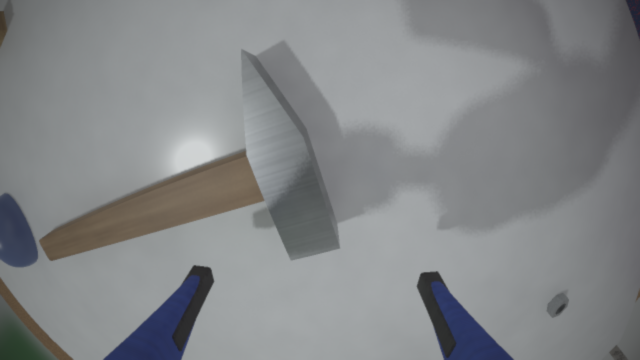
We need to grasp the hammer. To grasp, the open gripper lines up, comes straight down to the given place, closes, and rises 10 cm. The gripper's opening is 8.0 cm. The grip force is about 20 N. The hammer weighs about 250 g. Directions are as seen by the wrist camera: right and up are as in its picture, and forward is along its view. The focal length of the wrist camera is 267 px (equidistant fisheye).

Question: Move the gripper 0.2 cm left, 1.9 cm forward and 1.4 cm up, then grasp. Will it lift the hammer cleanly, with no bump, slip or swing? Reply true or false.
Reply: true
